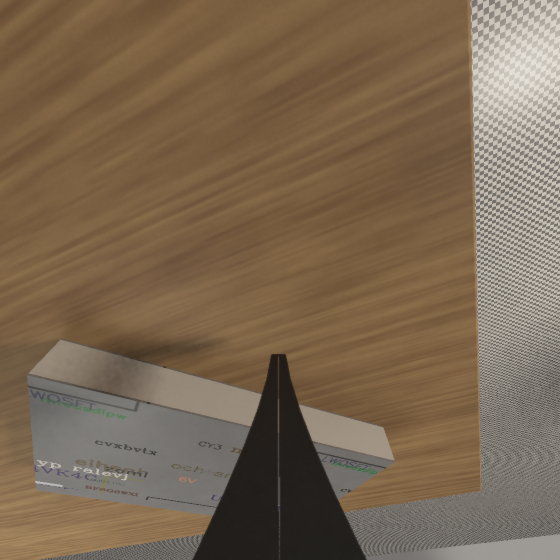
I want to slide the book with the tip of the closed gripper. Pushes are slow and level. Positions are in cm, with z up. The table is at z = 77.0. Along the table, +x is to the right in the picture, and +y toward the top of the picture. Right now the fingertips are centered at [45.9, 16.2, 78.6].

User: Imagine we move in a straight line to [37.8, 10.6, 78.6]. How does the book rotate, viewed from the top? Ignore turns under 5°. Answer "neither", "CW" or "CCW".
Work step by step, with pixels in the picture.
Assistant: The push goes from [278, 358] to [141, 424].
In the picture, it goes mostly left.
The center of mass is at [209, 458]. Projected to the push's height, it's at [207, 466].
The push's line passes above the center of mass.
Pushing left, above the center of mass, turns it counterclockwise.
Answer: CCW

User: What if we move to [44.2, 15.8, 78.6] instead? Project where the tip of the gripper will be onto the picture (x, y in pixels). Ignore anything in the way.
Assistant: [244, 365]
